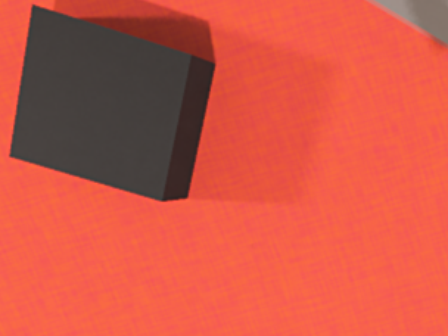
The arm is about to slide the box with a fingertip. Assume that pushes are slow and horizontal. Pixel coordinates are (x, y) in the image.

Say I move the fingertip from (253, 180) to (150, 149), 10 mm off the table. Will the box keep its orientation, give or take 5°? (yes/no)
no
